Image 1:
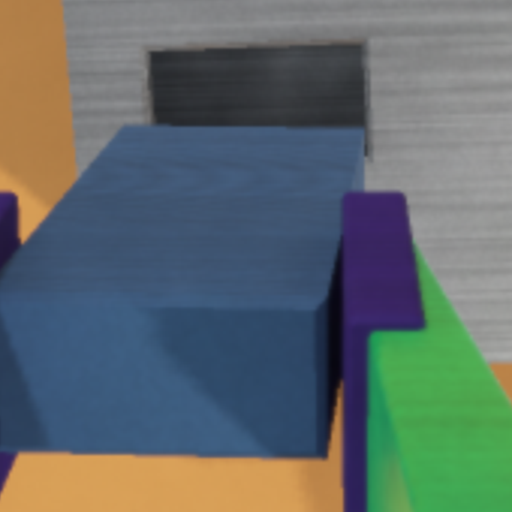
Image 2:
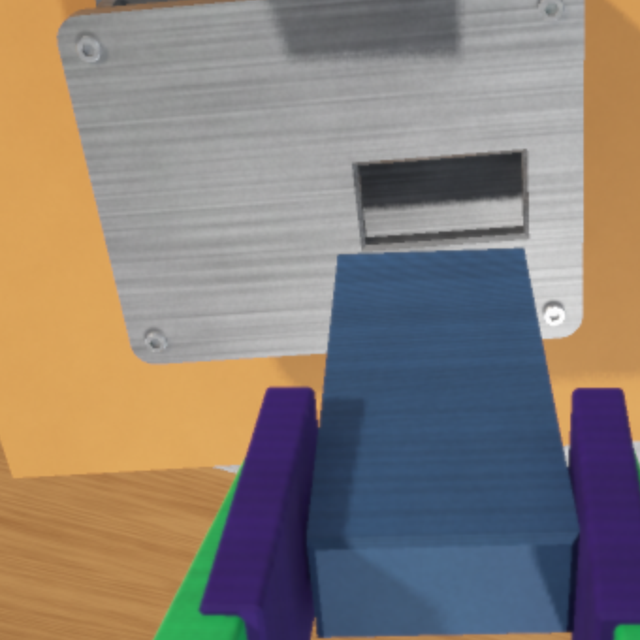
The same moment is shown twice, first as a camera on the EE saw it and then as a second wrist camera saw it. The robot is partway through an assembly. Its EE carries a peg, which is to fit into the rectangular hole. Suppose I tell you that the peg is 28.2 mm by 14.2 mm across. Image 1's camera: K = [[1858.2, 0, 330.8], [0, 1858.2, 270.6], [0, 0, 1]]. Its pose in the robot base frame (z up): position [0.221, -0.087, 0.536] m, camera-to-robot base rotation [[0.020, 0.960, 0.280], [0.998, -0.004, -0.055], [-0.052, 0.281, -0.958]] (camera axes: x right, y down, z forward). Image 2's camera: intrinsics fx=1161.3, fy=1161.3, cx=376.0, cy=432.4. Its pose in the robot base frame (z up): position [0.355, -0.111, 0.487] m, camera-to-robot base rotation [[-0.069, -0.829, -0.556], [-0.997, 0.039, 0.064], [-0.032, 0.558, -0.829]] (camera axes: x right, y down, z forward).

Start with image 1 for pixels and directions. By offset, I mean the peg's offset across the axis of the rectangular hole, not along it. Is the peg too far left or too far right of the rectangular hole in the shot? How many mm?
Right, 2.2 mm

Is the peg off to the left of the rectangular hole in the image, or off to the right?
It's off to the right.

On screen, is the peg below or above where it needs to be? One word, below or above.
below

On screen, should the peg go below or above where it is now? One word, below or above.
above

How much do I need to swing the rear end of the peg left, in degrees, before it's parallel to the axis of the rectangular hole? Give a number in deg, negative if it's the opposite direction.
-1

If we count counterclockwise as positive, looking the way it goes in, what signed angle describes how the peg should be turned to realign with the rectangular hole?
3°

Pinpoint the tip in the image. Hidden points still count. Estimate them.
[245, 184]

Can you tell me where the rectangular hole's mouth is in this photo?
[256, 105]

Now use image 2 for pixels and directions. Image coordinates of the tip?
[431, 290]

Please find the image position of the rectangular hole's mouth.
[442, 201]

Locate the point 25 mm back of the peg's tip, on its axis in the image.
[434, 374]

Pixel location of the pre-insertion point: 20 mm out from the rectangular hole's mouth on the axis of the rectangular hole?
[443, 248]

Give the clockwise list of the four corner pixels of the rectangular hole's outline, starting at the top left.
[356, 166], [522, 153], [524, 235], [365, 247]

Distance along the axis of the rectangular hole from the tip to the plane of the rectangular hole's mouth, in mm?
38.8 mm

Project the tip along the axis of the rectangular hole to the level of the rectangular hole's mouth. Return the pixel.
[429, 193]

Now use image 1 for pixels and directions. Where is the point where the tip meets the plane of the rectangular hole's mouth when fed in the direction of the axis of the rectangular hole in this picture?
[272, 117]
